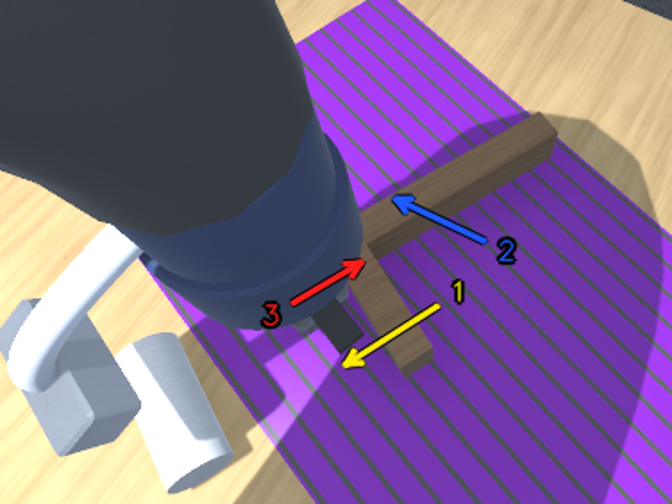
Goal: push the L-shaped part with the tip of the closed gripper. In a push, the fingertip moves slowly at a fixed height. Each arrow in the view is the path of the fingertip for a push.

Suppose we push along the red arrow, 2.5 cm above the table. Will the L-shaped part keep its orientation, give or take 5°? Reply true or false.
true
